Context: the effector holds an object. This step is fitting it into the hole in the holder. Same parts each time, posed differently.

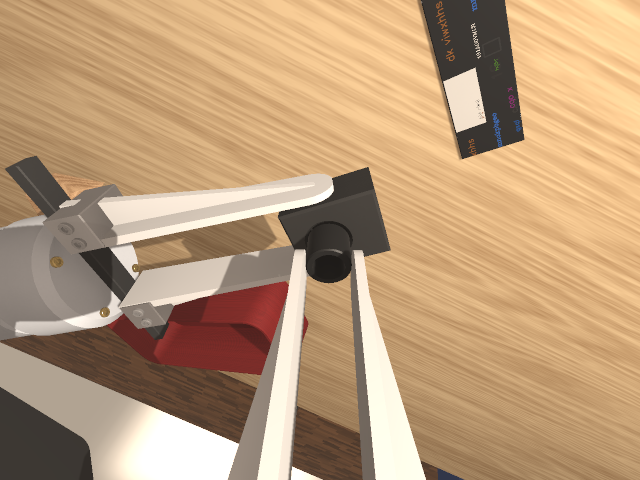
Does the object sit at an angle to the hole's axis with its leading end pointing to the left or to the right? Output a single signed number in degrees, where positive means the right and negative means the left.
-0.1
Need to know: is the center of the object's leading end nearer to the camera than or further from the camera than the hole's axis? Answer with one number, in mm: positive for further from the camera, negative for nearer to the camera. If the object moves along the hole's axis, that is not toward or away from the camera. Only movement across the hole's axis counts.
-0.1
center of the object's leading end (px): [328, 241]
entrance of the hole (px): [328, 241]
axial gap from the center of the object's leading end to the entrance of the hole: 0.2 mm

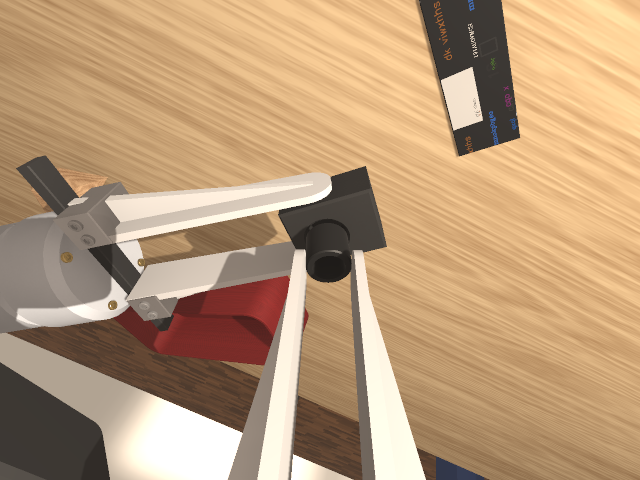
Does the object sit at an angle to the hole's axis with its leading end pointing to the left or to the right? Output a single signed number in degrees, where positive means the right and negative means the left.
-3.5
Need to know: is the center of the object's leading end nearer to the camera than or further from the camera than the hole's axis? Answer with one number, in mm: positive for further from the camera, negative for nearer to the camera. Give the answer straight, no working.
-3.1
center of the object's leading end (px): [326, 239]
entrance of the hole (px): [327, 237]
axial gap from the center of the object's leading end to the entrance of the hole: 5.3 mm

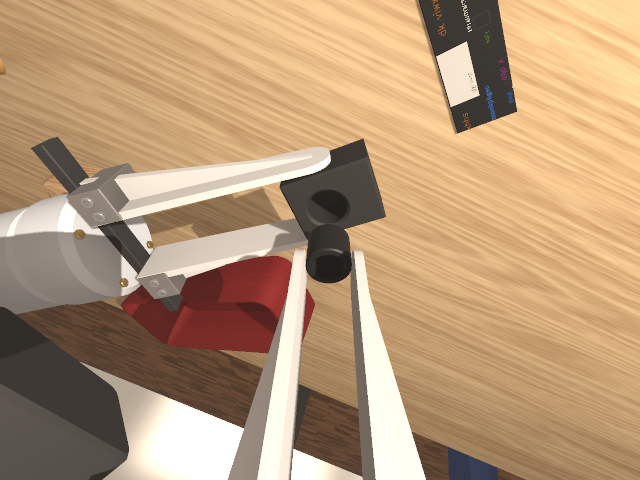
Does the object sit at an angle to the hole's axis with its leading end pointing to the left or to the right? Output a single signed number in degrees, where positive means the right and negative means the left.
-0.3
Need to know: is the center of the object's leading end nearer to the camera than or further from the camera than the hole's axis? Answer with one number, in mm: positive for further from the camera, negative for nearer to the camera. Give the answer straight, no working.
5.9
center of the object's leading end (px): [328, 241]
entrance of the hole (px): [327, 209]
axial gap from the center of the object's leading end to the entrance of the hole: 17.3 mm

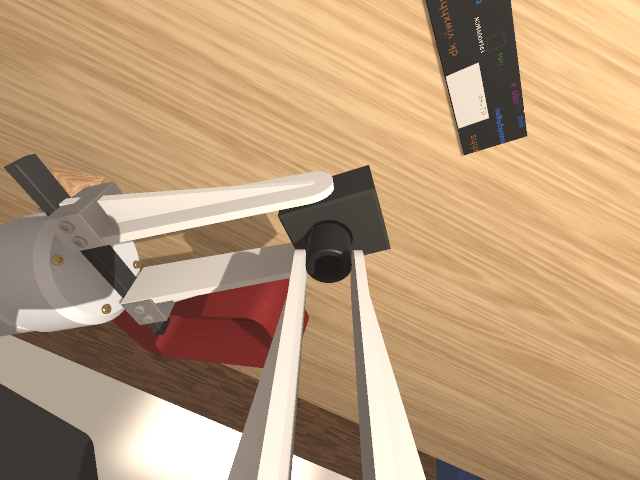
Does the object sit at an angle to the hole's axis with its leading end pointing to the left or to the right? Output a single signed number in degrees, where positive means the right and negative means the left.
0.0
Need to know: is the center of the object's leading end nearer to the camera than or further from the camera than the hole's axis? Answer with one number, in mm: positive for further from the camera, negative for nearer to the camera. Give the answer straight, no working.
0.1
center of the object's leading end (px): [328, 240]
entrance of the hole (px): [328, 239]
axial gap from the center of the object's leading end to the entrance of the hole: 0.5 mm

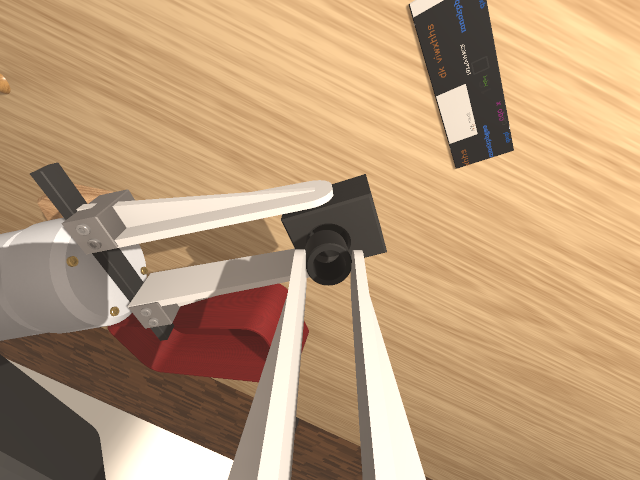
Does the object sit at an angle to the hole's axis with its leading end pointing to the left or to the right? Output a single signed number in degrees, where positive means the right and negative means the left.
-4.7
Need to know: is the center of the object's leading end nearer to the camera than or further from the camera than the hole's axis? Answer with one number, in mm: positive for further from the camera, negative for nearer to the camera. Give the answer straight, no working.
-1.4
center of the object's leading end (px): [326, 249]
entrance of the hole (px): [328, 242]
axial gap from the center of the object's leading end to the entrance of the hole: 7.3 mm

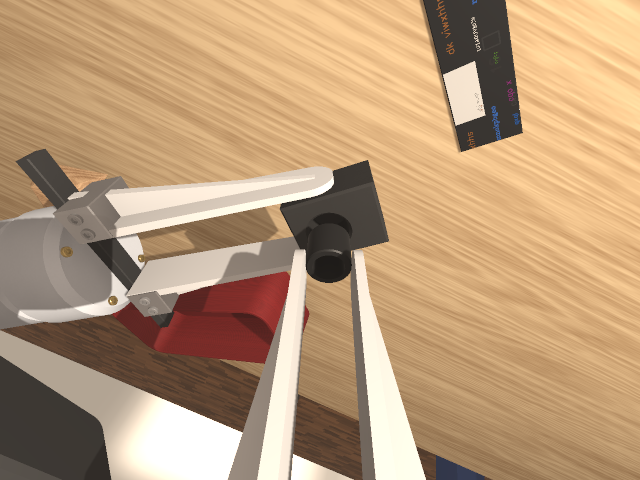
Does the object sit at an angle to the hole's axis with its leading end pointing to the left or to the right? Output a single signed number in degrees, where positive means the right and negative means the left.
0.0
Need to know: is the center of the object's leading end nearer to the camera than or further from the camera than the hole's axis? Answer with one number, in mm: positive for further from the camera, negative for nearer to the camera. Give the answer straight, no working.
0.0
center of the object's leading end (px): [328, 240]
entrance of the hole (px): [328, 232]
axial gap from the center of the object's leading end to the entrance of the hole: 6.0 mm

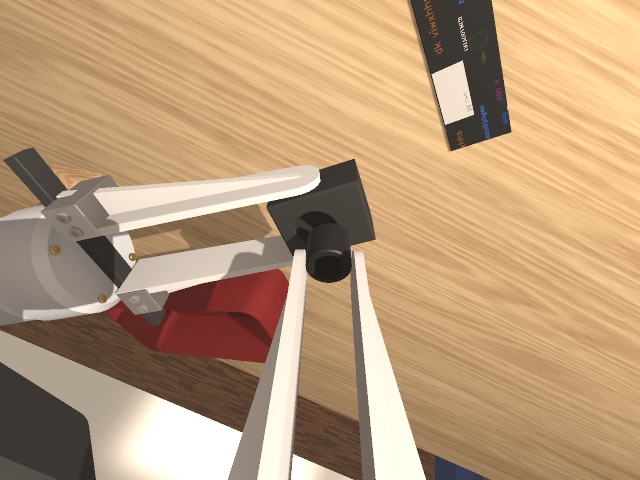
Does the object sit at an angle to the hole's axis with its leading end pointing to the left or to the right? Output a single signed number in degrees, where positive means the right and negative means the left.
0.2
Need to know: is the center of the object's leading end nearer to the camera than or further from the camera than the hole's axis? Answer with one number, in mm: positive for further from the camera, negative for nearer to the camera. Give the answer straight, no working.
-0.4
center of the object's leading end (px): [329, 240]
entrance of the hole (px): [315, 230]
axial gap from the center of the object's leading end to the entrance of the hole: 7.3 mm

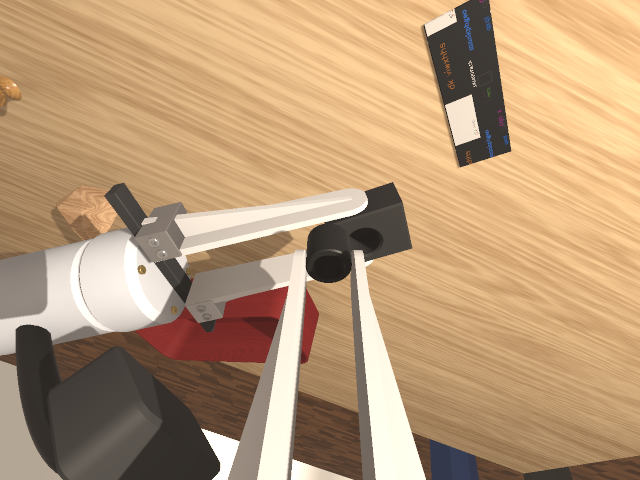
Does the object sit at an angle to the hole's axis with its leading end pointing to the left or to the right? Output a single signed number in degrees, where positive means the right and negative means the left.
2.5
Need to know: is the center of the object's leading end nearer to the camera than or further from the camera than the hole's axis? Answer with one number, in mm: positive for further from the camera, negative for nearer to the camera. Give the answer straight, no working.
-25.6
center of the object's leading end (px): [328, 240]
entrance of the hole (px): [364, 243]
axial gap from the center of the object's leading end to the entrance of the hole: 24.4 mm
